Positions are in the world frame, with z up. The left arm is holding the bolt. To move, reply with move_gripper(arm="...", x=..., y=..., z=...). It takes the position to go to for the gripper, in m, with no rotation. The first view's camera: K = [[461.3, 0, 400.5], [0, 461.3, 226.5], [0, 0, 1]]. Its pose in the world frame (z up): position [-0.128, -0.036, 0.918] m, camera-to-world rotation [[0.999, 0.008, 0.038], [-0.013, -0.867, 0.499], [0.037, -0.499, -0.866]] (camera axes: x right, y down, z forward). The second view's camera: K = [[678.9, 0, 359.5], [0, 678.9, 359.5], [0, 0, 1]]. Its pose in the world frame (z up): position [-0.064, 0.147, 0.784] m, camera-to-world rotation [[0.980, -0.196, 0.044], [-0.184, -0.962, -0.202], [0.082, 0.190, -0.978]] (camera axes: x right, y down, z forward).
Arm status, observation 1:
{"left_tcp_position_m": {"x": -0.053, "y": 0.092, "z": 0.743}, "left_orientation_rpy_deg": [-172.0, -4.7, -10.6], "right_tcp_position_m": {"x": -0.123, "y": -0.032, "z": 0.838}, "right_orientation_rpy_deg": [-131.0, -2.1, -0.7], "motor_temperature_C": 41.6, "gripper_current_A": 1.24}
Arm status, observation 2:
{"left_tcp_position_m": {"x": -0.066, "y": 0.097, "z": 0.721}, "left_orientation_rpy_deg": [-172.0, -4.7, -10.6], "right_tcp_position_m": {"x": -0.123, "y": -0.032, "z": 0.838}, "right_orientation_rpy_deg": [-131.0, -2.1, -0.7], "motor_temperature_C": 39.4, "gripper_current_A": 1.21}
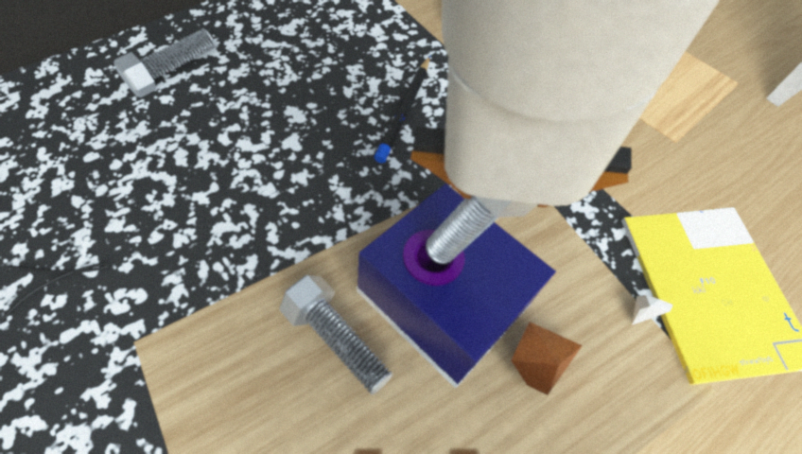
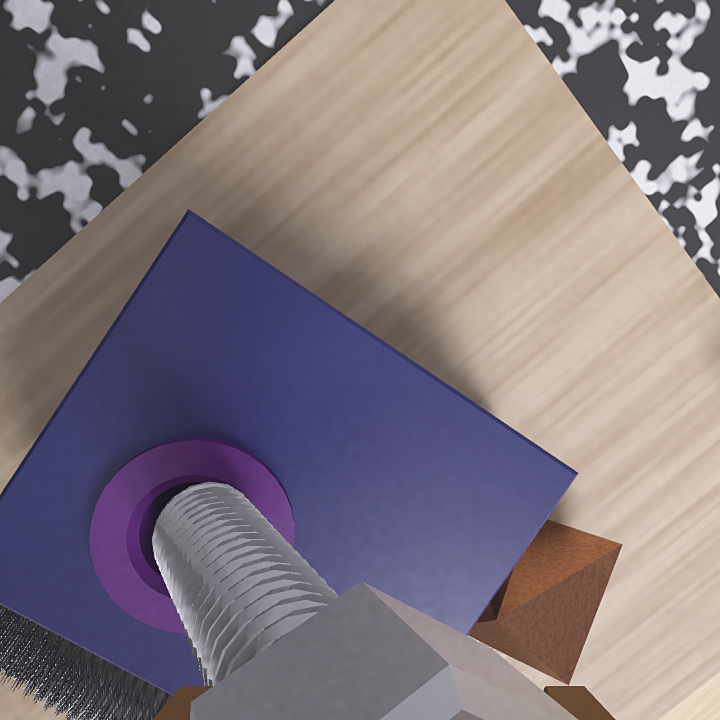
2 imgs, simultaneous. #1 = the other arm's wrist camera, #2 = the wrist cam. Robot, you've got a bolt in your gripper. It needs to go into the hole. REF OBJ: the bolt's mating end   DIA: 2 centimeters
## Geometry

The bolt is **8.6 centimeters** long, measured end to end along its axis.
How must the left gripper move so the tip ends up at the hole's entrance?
move_gripper(arm="left", x=-0.069, y=0.095, z=0.717)
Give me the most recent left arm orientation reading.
[-172.0, -4.7, -10.6]
